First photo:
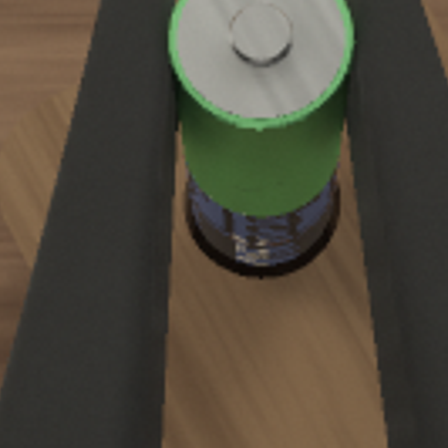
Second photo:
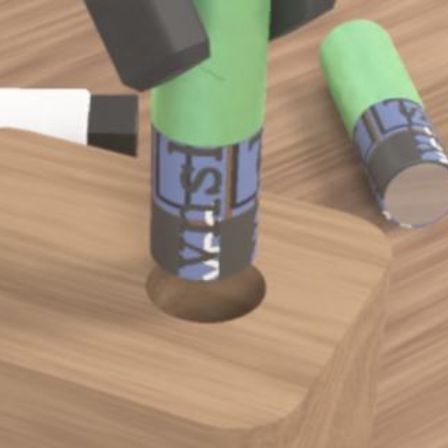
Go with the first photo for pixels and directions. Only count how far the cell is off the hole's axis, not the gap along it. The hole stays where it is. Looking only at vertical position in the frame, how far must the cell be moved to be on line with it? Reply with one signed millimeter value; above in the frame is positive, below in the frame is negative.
+0.8 mm
